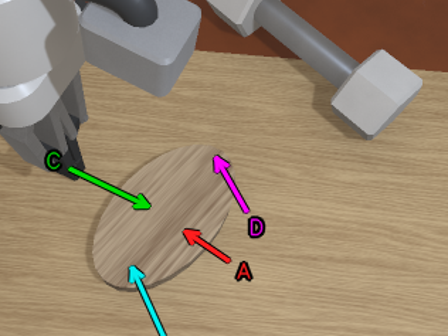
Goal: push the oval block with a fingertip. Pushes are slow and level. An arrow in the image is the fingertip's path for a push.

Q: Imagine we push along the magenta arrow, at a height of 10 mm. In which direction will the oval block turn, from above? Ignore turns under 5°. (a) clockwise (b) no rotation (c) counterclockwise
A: c
